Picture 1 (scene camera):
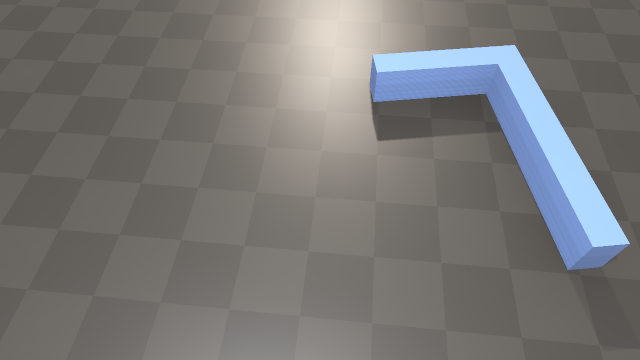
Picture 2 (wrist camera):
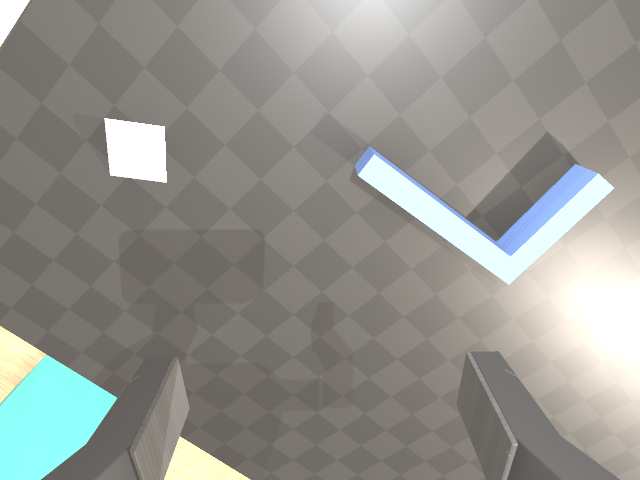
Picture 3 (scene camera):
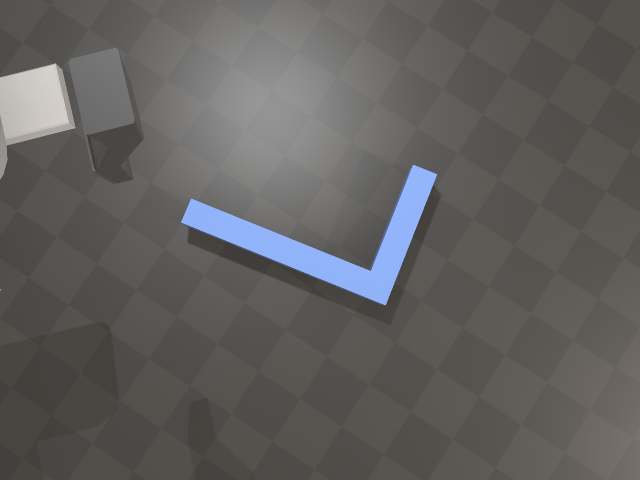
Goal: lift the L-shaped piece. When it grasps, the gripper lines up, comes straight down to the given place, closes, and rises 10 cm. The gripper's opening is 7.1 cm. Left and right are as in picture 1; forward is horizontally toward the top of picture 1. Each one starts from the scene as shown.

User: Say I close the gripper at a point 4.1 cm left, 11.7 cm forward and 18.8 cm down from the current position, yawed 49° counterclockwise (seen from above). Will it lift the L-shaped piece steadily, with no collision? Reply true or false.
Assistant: true

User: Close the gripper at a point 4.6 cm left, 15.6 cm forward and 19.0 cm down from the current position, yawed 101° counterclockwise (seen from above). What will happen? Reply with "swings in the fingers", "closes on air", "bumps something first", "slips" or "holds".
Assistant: holds

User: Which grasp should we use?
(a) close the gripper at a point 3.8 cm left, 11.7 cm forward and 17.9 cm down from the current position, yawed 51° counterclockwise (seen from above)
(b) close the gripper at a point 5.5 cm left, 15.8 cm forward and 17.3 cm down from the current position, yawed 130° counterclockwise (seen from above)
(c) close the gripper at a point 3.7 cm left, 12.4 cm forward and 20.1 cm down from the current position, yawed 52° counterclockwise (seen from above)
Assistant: (c)

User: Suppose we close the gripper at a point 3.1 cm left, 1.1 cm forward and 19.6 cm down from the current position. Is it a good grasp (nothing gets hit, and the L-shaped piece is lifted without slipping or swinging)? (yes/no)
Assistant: no

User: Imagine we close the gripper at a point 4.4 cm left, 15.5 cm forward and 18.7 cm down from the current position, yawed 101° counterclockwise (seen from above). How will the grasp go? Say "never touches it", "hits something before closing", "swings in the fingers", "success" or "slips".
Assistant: success

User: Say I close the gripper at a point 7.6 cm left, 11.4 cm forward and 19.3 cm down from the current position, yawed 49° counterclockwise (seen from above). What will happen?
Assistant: A finger hits the L-shaped piece on the way in.

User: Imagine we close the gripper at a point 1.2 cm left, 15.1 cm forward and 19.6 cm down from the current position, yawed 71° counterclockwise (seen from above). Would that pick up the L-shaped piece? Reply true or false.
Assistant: false

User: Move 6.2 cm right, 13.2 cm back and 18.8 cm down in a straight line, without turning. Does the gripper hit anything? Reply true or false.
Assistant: false
